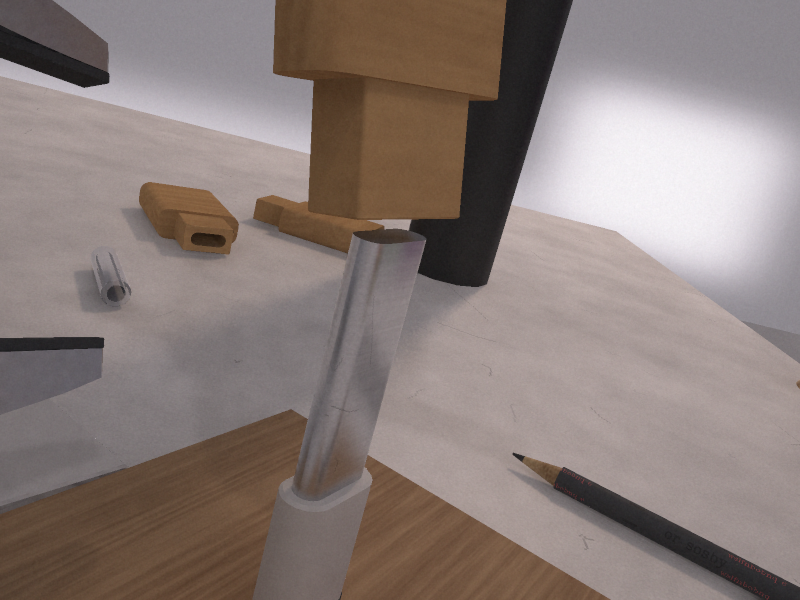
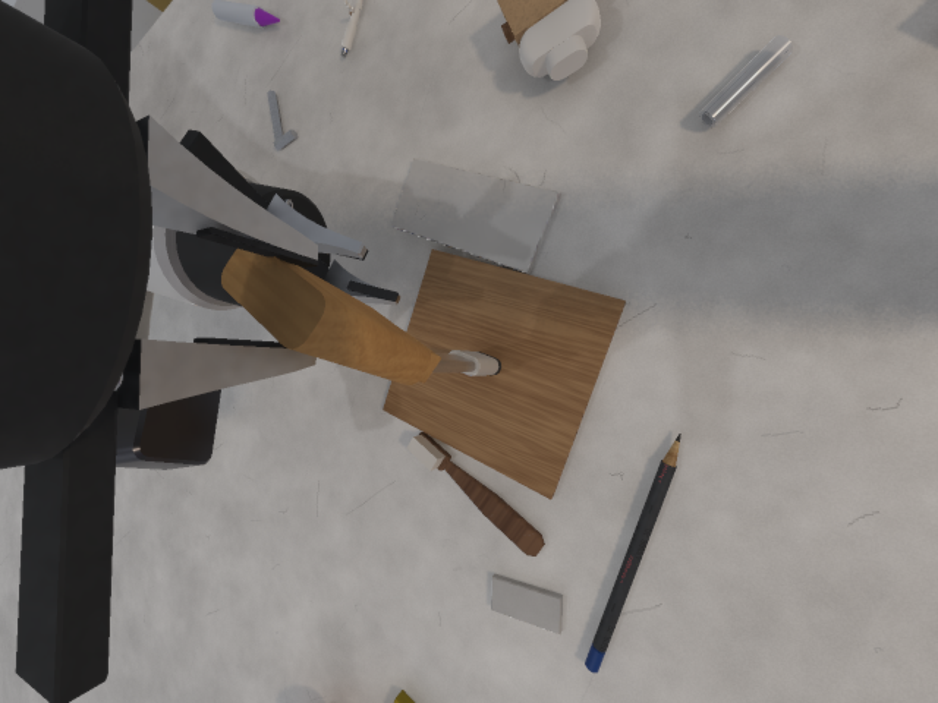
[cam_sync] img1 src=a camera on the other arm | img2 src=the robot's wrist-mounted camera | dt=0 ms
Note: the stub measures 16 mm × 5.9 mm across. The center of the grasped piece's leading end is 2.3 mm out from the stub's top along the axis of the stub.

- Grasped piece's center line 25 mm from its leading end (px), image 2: (377, 339)
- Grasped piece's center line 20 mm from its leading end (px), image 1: (394, 83)

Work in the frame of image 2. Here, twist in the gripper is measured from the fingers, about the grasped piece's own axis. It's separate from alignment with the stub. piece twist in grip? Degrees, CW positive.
+32°

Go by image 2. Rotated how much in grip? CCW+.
-32°
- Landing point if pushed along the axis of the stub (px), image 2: (417, 356)

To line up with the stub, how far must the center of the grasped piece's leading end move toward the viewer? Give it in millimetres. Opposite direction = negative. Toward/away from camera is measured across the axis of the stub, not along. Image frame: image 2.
-2.4

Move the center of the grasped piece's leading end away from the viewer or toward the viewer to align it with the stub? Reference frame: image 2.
Away
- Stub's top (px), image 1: (391, 236)
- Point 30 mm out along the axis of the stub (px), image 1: (442, 35)

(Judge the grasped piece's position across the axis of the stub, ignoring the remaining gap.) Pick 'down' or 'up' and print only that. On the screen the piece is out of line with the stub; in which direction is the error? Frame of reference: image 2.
up

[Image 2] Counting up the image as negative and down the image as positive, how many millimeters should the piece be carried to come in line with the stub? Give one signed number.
+2.2 mm
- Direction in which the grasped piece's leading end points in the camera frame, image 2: [0.37, 0.24, 0.90]

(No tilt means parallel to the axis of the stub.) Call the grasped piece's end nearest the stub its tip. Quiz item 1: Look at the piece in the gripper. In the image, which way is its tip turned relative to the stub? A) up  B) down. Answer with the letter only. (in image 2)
B

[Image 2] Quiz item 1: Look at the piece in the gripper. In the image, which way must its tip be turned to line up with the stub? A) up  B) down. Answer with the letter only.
A
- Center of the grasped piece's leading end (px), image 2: (414, 356)

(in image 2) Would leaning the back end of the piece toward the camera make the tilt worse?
Yes
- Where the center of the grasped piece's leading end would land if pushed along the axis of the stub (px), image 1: (382, 229)
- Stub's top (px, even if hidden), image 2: (412, 361)
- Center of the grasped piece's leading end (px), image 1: (385, 215)

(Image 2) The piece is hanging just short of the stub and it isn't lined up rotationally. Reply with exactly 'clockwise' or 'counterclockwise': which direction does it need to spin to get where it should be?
counterclockwise

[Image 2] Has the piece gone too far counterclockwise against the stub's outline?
No
